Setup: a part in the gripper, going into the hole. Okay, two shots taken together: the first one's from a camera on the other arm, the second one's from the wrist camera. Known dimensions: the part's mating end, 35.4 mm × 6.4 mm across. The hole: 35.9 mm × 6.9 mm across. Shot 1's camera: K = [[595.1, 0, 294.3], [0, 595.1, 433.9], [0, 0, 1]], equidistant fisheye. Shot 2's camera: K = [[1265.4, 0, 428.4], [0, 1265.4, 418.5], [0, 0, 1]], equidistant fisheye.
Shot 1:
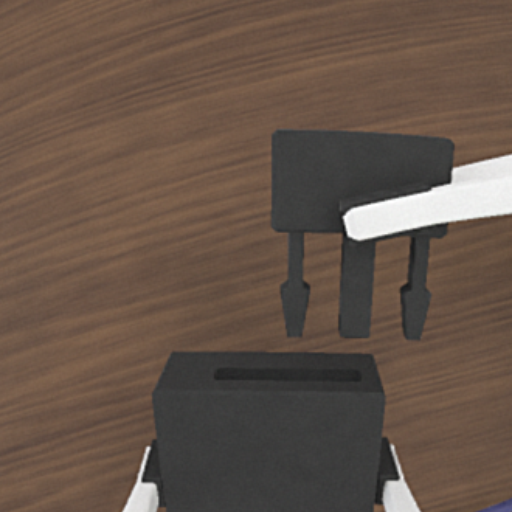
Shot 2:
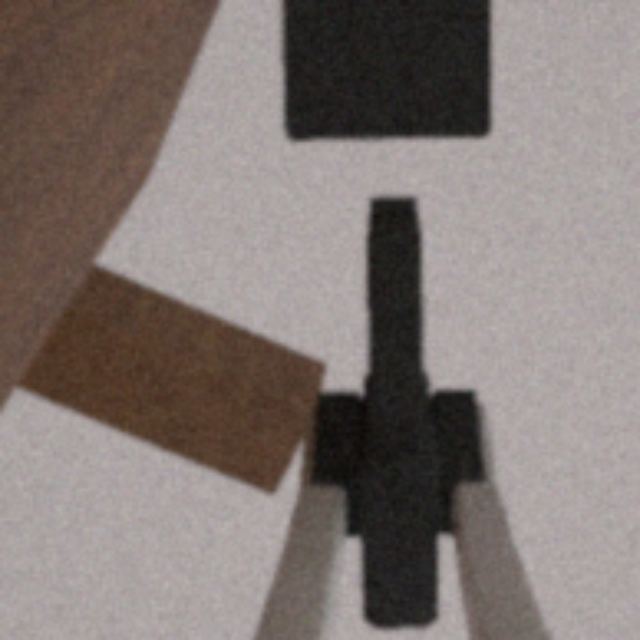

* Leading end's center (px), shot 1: (353, 333)
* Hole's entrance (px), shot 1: (287, 374)
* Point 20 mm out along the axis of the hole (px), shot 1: (288, 296)
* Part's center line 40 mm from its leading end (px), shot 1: (362, 166)
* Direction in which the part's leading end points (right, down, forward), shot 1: [-0.01, 0.86, 0.52]
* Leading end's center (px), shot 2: (393, 214)
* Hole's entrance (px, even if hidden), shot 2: (407, 123)
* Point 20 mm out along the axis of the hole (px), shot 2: (409, 266)
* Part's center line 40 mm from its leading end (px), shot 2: (398, 511)
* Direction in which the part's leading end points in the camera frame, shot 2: [-0.01, -0.95, -0.31]
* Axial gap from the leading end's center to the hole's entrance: 10.1 mm
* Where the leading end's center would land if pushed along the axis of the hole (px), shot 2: (392, 134)
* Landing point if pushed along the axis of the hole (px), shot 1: (351, 371)
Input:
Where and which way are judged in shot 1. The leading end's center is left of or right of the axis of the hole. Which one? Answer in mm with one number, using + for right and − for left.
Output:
15.5
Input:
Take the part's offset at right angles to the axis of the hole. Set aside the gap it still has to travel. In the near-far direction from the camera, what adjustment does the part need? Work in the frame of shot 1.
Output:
Move it nearer the camera.
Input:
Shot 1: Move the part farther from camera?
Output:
No
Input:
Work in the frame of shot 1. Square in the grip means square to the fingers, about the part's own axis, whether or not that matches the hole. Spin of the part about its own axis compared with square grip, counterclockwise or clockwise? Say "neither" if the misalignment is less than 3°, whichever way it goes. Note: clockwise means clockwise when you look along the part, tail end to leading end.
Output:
neither
